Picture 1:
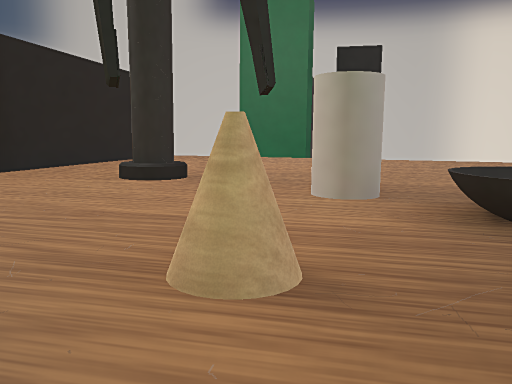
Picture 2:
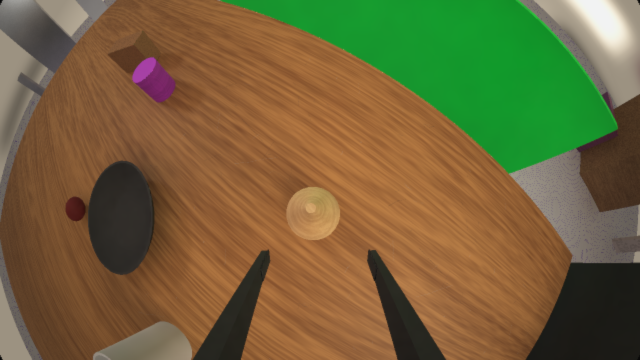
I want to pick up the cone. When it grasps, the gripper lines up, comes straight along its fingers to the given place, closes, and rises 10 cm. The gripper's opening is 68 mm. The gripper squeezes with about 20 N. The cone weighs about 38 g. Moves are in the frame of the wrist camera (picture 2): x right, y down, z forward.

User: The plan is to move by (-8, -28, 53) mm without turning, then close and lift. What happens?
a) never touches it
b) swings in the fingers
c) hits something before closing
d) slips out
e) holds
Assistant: e
